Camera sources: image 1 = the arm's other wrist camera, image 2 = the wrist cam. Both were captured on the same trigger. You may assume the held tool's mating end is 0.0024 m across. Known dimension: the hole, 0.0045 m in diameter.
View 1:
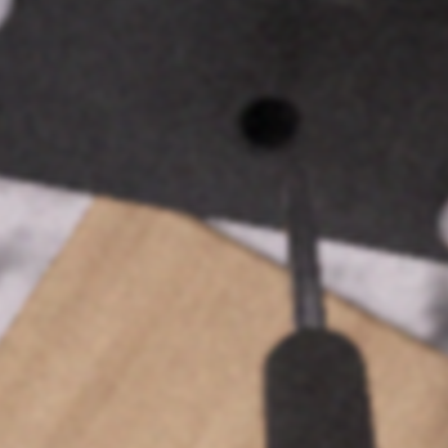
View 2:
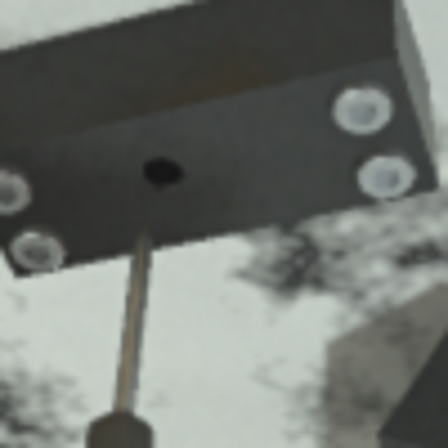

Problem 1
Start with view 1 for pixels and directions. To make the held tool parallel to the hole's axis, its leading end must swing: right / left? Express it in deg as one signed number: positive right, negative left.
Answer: 0
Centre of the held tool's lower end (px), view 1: (295, 165)
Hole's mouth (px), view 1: (268, 126)
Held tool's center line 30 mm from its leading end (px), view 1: (314, 376)
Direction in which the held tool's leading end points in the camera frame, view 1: [-0.09, -0.27, 0.96]
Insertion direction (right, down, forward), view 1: [-0.08, -0.27, 0.96]
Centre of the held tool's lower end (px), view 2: (145, 227)
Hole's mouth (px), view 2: (161, 175)
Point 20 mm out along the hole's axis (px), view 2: (148, 298)
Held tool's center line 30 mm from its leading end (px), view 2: (120, 436)
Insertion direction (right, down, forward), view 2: [0.09, -0.63, 0.77]
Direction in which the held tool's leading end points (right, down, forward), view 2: [0.09, -0.63, 0.77]
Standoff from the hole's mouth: 8 mm
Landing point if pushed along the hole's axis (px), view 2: (150, 183)
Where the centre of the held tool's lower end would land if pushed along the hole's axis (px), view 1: (292, 121)
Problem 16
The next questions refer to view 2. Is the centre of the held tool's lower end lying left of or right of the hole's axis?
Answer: Left
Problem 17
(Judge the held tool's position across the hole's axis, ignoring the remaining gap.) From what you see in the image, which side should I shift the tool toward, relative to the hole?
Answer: The right
